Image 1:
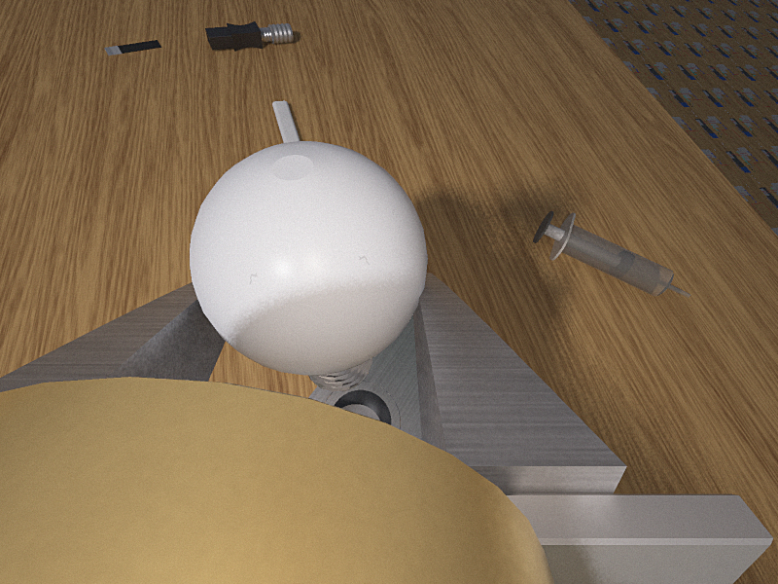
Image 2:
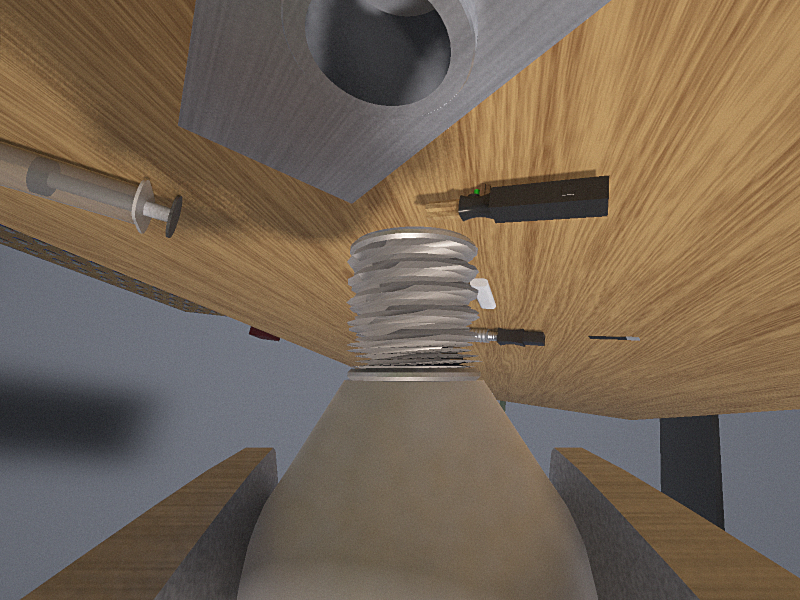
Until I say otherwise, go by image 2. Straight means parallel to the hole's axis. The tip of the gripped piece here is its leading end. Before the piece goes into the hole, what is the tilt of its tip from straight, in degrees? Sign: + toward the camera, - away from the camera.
+4°
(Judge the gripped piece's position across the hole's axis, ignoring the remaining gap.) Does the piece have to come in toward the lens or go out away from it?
in
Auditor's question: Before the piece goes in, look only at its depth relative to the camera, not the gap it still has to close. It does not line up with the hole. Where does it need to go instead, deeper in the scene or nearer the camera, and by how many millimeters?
Nearer the camera, 13.4 mm
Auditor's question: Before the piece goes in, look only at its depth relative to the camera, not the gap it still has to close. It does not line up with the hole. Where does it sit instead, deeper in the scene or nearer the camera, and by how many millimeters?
Deeper in the scene, 13.4 mm
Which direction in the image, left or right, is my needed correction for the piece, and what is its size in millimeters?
Left, 13.7 mm
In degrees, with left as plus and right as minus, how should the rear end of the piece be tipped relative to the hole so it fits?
+10°
